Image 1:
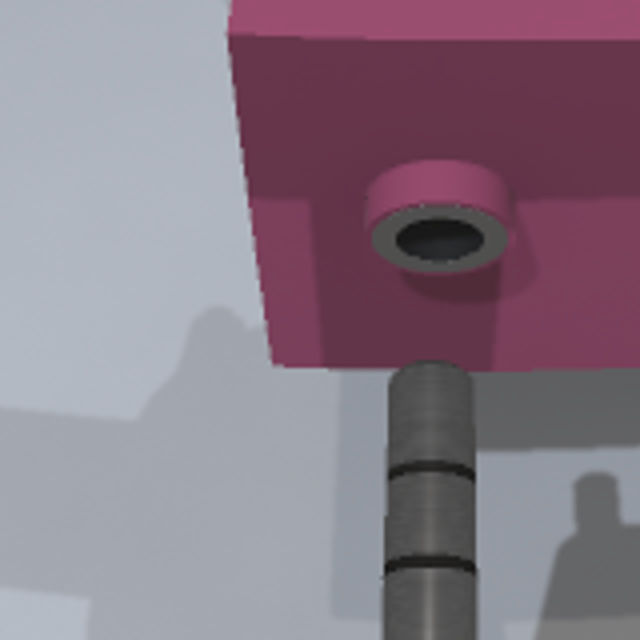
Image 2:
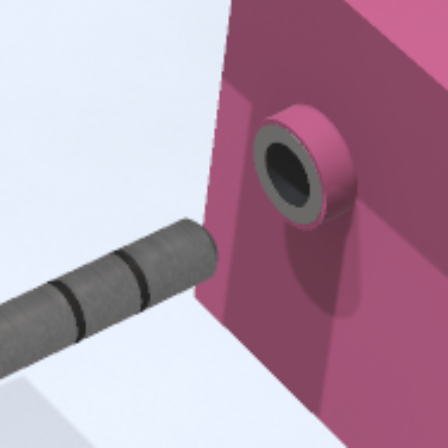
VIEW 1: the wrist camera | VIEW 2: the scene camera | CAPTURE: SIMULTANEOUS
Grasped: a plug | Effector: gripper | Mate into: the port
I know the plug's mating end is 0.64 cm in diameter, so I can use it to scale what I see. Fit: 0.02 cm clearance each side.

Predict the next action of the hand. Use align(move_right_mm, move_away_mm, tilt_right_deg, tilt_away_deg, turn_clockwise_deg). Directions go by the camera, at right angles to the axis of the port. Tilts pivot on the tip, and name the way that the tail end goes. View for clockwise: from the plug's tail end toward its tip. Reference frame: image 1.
align(0.6, -5.0, 0, 1, 0)
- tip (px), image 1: [431, 371]
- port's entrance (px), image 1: [439, 240]
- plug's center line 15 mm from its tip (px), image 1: [430, 549]
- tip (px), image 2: [203, 245]
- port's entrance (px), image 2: [287, 174]
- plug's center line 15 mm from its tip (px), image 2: [78, 304]
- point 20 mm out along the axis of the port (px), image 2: [122, 255]
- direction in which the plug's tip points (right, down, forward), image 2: [0.81, -0.36, 0.46]
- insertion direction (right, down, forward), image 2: [0.81, -0.38, 0.45]
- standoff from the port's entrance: 9.3 mm
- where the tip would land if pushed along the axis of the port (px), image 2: [278, 208]
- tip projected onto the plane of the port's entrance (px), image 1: [431, 270]
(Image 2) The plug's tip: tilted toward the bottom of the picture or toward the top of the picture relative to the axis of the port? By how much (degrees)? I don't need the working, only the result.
0.7° down
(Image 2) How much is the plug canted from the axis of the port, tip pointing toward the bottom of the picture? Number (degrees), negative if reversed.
0.7
